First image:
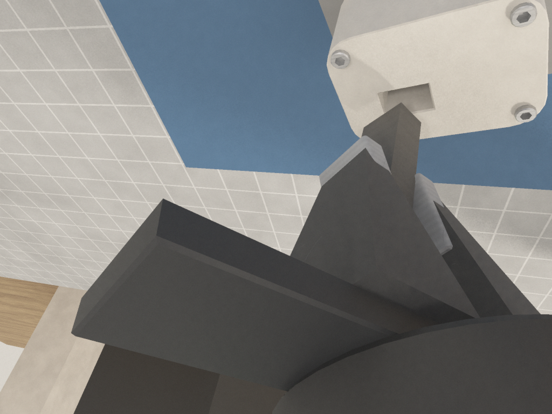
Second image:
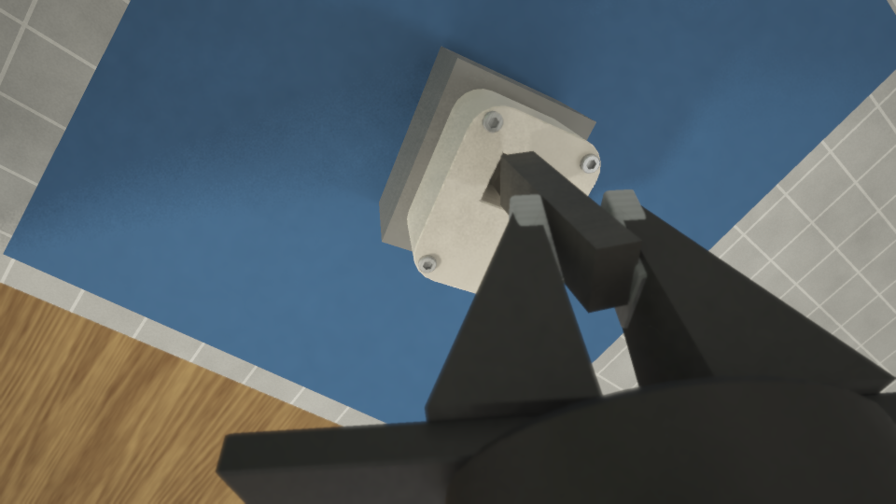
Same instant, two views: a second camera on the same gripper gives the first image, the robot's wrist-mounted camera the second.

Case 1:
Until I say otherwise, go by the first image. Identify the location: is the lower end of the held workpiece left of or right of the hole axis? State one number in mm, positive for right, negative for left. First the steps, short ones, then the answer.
Tip at [391, 124], hole at [405, 101]
Gap along the axis ≈ 8.1 mm
Pushed straight in, it lands at [393, 107]
Its miss has a component of 11.1 px left
Scale that way ≈ 3.28 px/mm
Offset = 11.1 / 3.28 = 3.4 mm
=> -3.4
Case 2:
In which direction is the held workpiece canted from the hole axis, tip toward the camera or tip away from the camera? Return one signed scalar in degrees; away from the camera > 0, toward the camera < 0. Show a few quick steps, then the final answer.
If it were straight, the held workpiece would be seen about 44° from end-on
It's seen about 37° from end-on
Its rear end leans 44 - 37 = 7° toward the camera, so its tip points away from the camera
=> 7
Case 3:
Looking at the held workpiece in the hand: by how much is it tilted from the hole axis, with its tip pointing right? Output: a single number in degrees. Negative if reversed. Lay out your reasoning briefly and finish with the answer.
Tip at [391, 124]
10 mm back along its center line: [388, 145]
If it were straight, that would be at [388, 148]
The difference has a component of 1.1 px left
At about 3.49 px/mm, that's 1.1 / 3.49 = 0.3 mm
Its rear end leans asin(0.3 / 10) = 2° that way, so its tip points right
=> 2
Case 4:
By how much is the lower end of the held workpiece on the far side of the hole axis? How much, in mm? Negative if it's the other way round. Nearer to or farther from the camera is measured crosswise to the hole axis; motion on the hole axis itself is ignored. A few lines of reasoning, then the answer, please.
The first image: tip at [391, 124], hole at [405, 101]
The second image: tip at [516, 178], hole at [506, 183]
Let g be the gap along the axis, d the offset away from the first image's camera, and s the offset to the right in the first image
s ≈ -3.4 mm
In the first image it looks 7.1 mm out along the axis: 0.65 g + 0.76 d + 0.01 s = 7.1
In the second image it looks 0.6 mm out along the axis: 0.42 g - 0.89 d + 0.2 s = 0.6
Solving: g = 8.2 mm, d = 2.4 mm
=> 2.4
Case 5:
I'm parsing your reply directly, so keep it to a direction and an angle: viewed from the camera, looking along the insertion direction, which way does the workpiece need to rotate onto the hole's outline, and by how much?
clockwise 27°
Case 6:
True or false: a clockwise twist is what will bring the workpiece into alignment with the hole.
True
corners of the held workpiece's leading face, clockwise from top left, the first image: [363, 127], [401, 102], [421, 122], [383, 145]
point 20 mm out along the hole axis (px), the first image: [401, 148]
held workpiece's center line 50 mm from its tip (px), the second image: [611, 274]
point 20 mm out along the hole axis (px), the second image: [526, 209]
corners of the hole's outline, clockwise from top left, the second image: [503, 153], [533, 165], [510, 211], [480, 200]
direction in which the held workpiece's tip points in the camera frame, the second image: [-0.26, -0.49, 0.83]
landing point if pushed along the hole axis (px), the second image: [508, 169]
